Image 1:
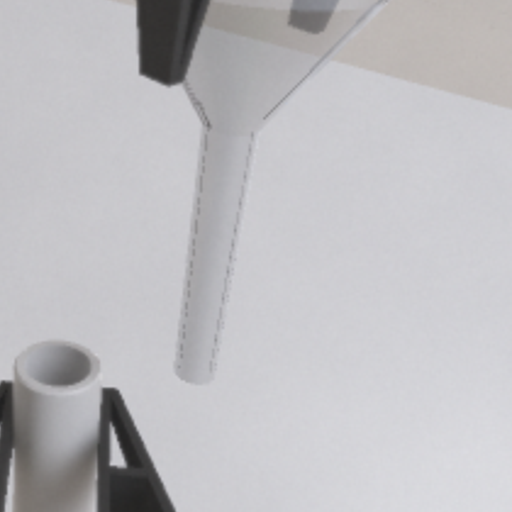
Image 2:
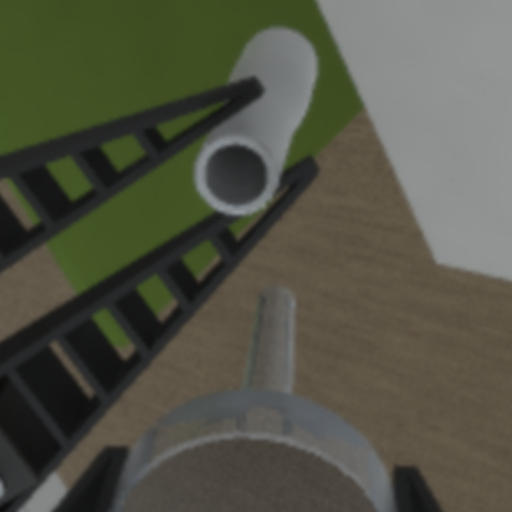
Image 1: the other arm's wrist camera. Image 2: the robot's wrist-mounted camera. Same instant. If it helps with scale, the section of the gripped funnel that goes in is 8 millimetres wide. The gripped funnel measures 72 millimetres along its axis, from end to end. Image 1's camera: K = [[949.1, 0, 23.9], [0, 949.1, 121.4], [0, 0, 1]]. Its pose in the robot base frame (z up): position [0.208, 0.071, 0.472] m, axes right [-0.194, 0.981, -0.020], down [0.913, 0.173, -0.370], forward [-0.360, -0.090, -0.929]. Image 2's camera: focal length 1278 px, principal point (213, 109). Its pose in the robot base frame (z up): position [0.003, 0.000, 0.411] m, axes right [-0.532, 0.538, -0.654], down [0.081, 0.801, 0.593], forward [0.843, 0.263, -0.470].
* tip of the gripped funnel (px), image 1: (194, 372)
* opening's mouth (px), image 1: (58, 365)
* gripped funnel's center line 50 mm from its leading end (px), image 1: (239, 65)
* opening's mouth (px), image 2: (236, 175)
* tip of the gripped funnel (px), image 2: (276, 302)
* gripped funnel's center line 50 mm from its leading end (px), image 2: (260, 461)
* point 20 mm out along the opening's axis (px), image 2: (220, 215)
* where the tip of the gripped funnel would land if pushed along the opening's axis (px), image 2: (278, 290)
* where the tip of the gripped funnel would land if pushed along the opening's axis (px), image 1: (192, 397)
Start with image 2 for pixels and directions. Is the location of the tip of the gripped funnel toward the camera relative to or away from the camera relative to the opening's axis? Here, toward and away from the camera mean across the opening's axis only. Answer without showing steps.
away
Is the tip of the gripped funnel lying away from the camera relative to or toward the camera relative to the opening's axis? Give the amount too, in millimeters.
away, 18.2 mm
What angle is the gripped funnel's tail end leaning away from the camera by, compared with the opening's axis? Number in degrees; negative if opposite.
0.3
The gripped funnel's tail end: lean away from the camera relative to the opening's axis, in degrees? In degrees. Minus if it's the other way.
0.3
